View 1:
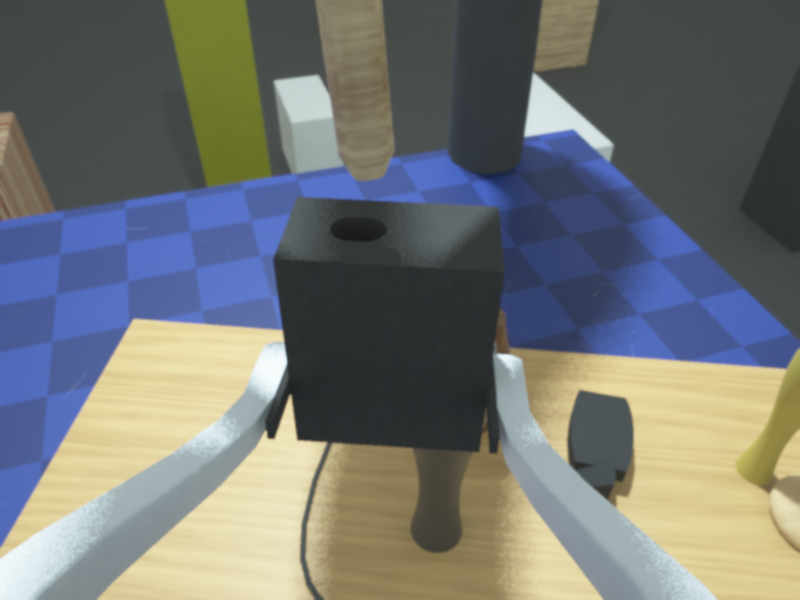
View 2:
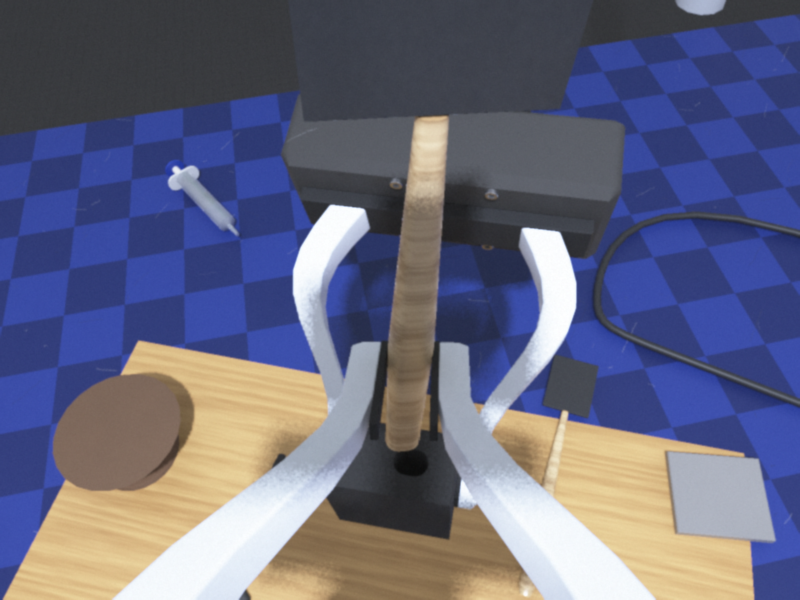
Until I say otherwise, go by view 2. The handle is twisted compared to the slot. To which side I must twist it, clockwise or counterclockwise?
Clockwise
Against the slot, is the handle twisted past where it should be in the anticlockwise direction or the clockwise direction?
anticlockwise
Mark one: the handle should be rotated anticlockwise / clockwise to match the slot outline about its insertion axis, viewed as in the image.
clockwise
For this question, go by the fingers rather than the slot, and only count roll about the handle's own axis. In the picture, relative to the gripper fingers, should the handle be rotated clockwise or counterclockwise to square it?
It should be rotated clockwise.
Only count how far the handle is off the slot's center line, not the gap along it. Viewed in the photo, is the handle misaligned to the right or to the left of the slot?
Left
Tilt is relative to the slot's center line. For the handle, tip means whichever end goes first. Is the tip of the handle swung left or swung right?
It's swung left.
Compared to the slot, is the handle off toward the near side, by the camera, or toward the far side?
Toward the far side, 2 mm.
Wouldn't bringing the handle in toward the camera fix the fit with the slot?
Yes
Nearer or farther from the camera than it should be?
farther
